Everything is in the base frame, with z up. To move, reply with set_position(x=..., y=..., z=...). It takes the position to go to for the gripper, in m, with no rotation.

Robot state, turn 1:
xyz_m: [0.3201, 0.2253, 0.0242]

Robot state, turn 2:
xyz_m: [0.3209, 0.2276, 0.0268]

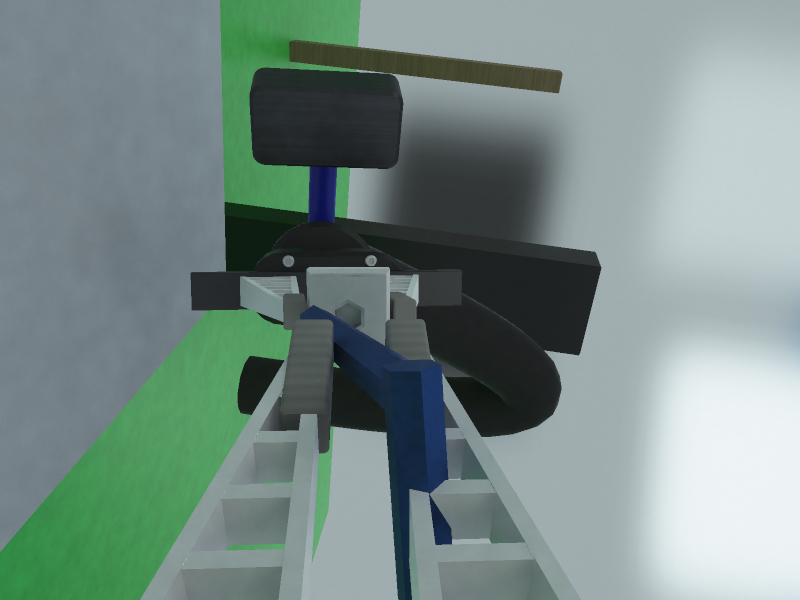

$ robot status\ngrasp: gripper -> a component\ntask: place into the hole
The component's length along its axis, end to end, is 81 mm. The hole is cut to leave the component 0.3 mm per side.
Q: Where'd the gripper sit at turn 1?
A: [0.3201, 0.2253, 0.0242]
